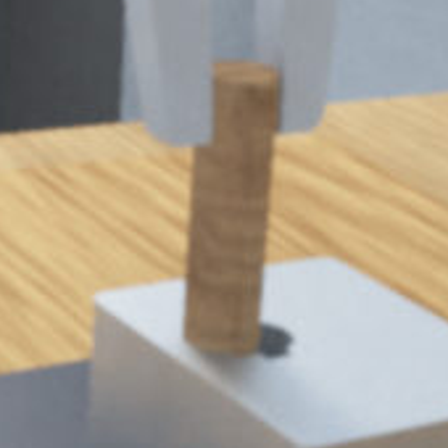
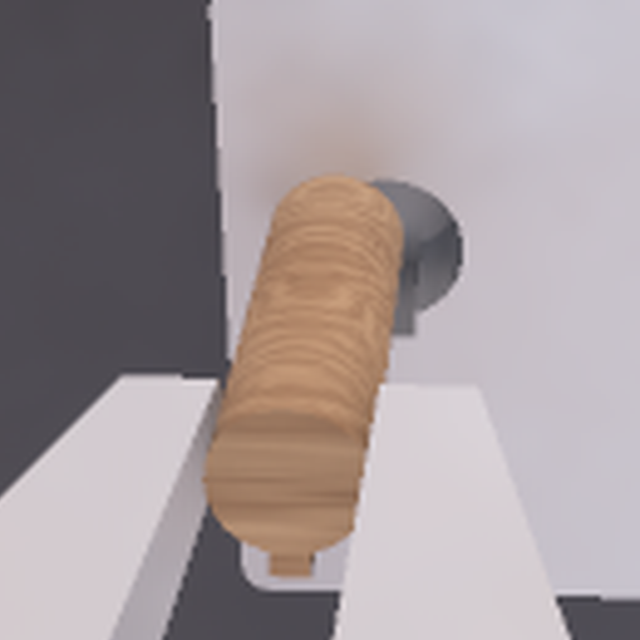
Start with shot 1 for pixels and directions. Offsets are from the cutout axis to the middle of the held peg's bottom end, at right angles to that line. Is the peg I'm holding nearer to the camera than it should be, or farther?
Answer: It's nearer than it should be.

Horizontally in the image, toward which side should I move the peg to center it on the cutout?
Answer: The right.

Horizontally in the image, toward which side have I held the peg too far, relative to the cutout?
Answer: The left.
